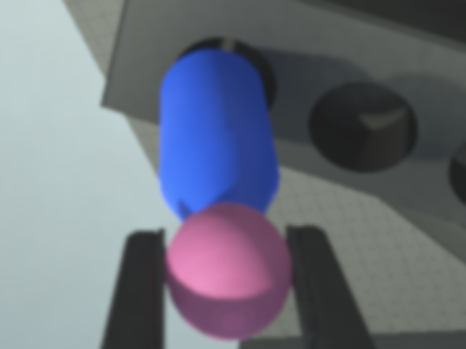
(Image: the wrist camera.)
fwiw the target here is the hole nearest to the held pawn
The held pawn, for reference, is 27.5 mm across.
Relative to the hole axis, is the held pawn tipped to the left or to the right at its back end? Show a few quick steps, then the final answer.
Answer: Leading end at (211, 92)
50 mm back along its center line: (224, 222)
If it were straight, that would be at (170, 218)
The difference has a component of 52.0 px to the right
At about 4.77 px/mm, that's 52.0 / 4.77 = 10.9 mm
Its back end leans asin(10.9 / 50) = 13° that way, so its leading end points to the left
So: Right
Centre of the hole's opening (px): (223, 84)
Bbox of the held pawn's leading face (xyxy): [163, 50, 259, 133]
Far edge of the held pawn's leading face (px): (200, 132)
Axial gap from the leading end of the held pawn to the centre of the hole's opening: 3.9 mm
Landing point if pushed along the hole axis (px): (214, 85)
